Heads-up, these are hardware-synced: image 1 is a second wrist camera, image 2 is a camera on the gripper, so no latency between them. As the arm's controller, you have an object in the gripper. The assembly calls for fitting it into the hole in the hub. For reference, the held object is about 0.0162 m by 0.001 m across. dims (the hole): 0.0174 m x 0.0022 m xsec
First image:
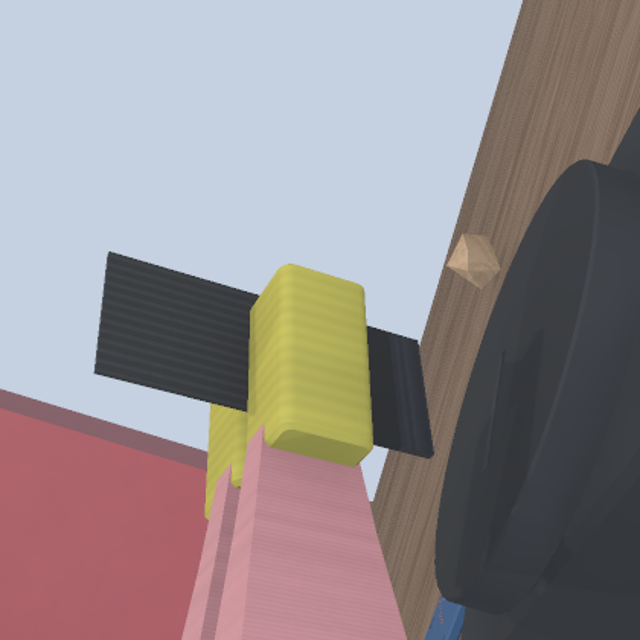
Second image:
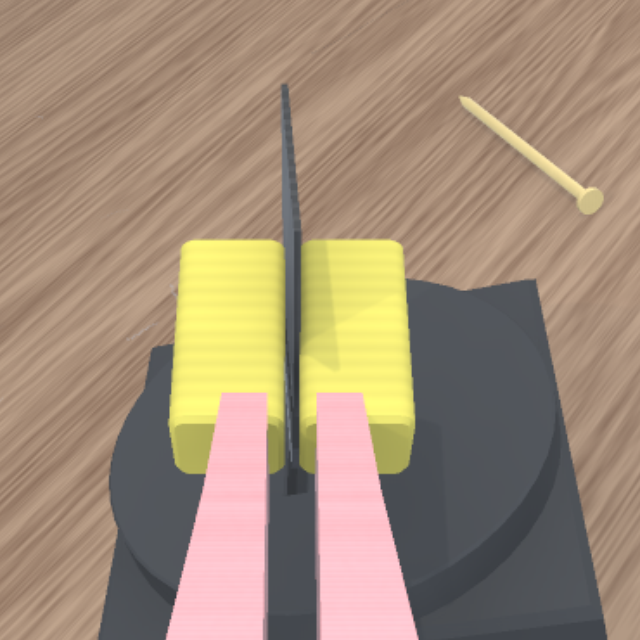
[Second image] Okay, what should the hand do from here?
Swing the object's back end 10° left and 18° farther from the camera, pivoting on its leading end. Roll it 4° clockwise, as seen from its back end. Shift the object 0.5 mm left and 3.8 mm farther from the camera. Then push it straight in.
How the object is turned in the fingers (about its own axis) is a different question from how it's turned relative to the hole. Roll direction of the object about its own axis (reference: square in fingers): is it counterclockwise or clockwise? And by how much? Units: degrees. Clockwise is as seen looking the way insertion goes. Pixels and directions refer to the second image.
4° counterclockwise
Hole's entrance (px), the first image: [495, 403]
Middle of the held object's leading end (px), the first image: [423, 397]
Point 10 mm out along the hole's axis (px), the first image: [412, 378]
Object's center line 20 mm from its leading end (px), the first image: [260, 352]
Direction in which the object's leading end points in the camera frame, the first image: [0.91, 0.24, 0.34]
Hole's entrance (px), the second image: [298, 434]
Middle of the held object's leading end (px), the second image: [291, 400]
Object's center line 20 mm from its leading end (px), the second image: [290, 285]
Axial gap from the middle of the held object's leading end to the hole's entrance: 8.5 mm
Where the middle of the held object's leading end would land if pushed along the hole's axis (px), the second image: [310, 454]
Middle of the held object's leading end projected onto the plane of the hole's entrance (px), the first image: [496, 419]
